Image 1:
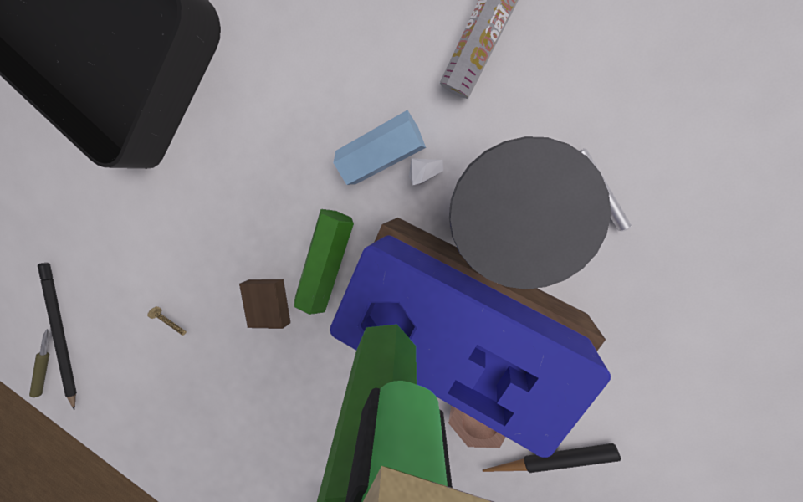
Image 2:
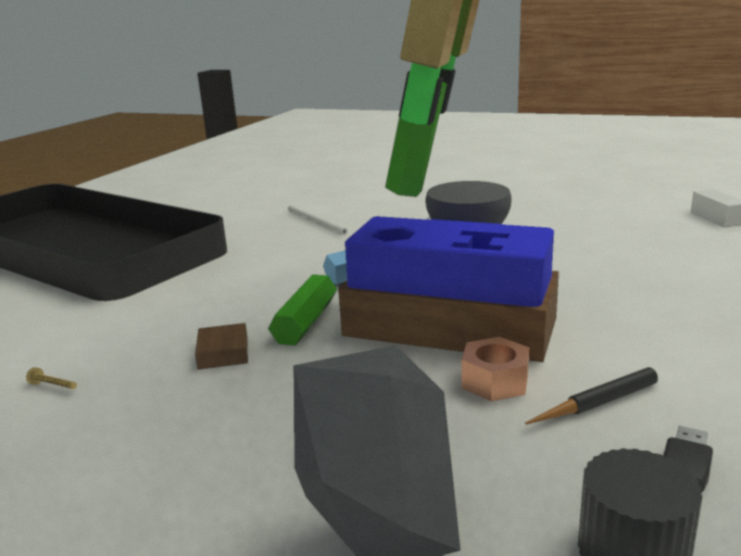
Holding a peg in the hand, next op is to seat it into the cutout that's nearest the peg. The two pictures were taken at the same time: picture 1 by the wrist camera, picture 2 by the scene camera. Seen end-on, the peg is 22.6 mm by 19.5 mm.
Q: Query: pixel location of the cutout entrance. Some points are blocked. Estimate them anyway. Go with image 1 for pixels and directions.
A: [386, 327]
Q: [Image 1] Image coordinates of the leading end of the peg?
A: [385, 347]
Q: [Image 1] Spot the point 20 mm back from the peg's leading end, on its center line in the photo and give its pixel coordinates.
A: [381, 385]
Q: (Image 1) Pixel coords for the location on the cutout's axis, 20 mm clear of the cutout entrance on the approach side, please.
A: [371, 348]
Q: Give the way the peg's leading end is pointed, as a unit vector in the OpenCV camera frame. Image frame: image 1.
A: [0.03, -0.31, 0.95]
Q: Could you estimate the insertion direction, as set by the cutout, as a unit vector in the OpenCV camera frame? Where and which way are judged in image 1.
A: [0.25, -0.21, 0.95]
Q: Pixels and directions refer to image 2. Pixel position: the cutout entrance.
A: [393, 233]
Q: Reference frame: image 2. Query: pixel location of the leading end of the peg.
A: [403, 190]
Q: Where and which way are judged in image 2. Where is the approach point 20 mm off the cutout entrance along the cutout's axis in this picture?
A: [391, 200]
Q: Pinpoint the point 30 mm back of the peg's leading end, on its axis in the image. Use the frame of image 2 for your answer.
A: [414, 139]
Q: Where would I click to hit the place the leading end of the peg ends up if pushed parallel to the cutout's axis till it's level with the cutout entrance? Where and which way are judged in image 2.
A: [404, 230]
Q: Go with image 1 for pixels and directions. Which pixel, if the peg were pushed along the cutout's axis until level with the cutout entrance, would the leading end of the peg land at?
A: [402, 321]
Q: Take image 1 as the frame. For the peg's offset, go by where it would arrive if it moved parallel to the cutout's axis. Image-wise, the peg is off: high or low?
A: High
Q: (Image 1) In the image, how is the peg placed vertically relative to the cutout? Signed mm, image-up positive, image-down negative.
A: +3.7 mm
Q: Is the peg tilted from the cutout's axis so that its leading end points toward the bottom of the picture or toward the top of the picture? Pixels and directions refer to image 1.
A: up
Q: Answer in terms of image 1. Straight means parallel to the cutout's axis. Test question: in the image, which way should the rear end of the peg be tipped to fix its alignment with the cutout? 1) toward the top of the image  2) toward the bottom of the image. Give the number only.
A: 1
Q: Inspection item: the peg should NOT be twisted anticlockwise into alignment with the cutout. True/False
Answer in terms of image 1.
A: True
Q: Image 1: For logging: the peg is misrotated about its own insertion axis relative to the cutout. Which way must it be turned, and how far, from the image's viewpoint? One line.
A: clockwise 2 degrees
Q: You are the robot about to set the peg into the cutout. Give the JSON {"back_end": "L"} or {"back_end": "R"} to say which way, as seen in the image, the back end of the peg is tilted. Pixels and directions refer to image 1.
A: {"back_end": "R"}
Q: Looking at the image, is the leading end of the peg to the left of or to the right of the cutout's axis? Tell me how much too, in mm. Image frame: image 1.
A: right, 7.2 mm
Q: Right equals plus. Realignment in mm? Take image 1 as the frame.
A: -7.2 mm
